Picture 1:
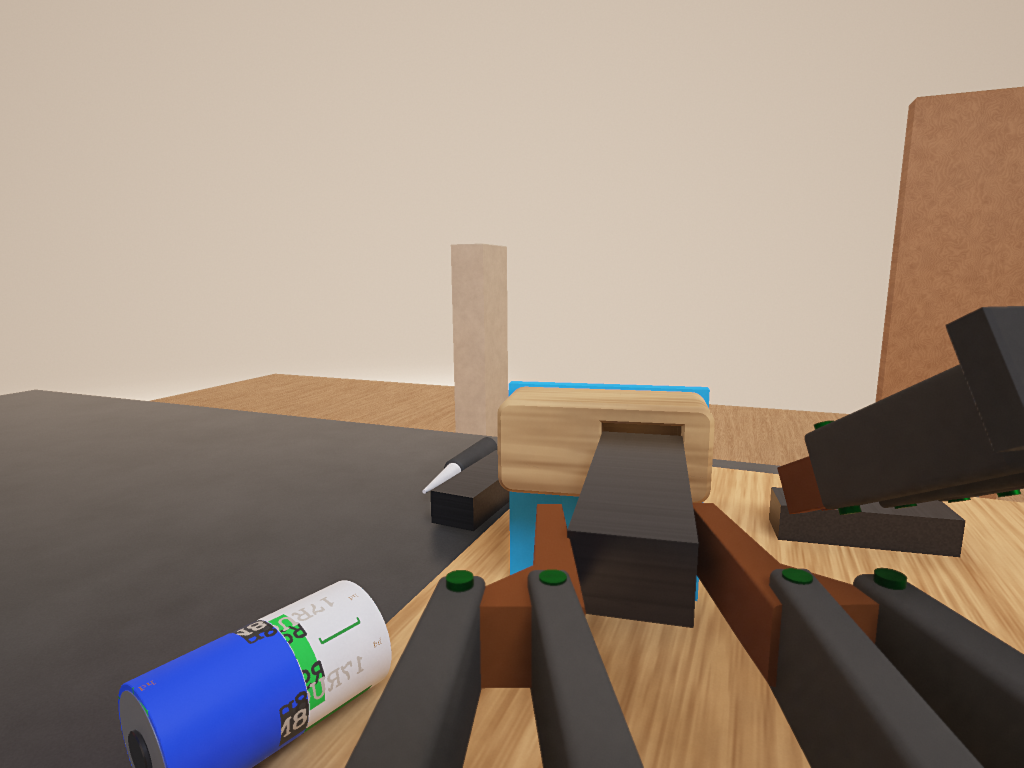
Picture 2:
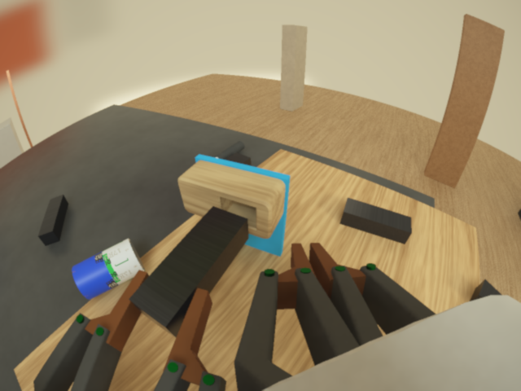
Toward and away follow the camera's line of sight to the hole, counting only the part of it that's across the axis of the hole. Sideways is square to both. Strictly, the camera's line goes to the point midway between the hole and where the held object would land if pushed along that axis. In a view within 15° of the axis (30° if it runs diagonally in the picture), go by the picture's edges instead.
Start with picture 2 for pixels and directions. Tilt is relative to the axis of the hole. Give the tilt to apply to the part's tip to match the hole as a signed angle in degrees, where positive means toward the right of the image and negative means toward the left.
-2°

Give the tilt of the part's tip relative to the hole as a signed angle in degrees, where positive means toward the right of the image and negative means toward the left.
+2°
